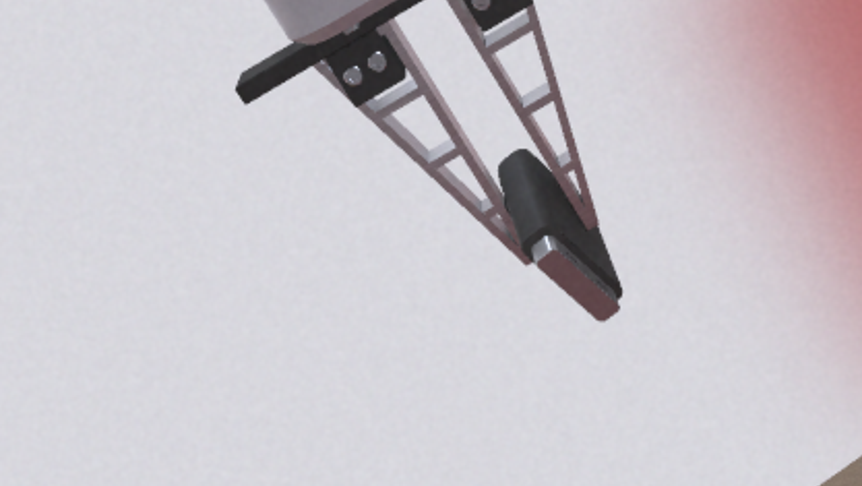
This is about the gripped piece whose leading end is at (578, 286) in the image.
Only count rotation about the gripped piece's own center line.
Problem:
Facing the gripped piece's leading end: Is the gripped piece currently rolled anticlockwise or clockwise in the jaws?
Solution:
anticlockwise

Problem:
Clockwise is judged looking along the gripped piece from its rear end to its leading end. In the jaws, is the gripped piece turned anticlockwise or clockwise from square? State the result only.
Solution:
clockwise

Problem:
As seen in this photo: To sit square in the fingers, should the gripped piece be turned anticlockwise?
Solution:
no

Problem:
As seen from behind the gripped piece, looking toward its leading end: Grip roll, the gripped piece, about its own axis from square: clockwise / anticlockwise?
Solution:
clockwise
